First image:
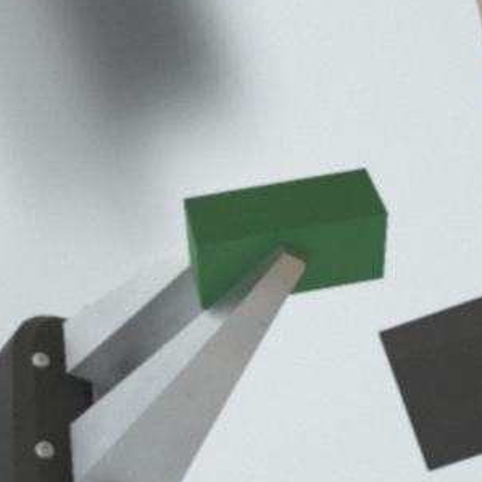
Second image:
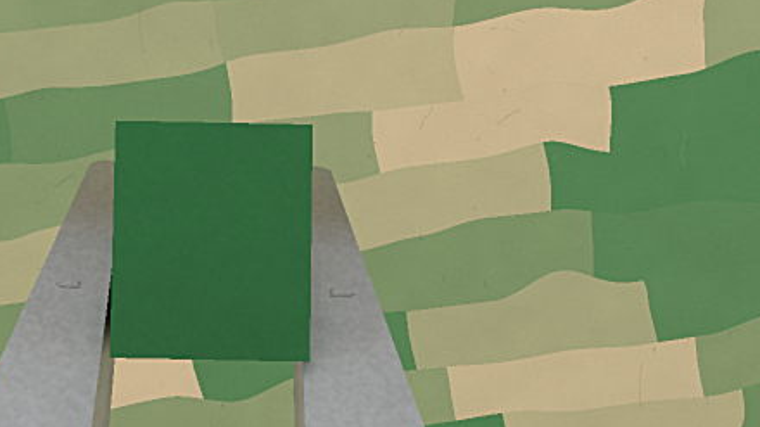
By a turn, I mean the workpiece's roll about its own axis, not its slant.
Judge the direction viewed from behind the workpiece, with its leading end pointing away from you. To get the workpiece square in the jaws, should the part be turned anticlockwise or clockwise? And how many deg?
Anticlockwise, 2°

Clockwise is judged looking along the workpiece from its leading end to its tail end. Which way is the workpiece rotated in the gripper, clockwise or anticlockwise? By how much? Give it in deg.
Anticlockwise, 2°
